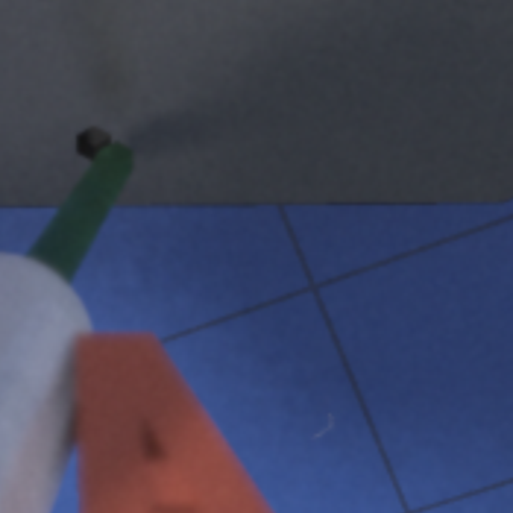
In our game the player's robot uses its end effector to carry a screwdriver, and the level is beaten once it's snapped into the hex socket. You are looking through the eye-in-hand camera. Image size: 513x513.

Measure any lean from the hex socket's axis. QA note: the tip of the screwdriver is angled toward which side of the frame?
Right
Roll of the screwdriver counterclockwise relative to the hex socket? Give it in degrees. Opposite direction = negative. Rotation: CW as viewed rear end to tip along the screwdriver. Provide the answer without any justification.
0
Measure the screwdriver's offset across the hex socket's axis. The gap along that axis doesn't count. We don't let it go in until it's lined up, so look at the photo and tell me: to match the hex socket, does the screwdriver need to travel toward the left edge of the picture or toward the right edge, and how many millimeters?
Toward the left edge, 2.3 mm
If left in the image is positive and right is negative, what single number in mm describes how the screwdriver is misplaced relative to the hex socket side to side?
-2.3 mm
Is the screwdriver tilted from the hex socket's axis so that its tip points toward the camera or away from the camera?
Away
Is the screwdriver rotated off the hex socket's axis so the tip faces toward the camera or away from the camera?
Away
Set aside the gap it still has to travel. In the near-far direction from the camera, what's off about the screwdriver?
It's too near the camera.
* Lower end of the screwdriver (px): [117, 159]
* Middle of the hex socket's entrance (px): [94, 143]
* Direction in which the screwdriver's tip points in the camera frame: [0.19, -0.12, 0.98]
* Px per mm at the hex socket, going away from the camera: 9.0
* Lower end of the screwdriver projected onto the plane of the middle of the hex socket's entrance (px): [115, 127]
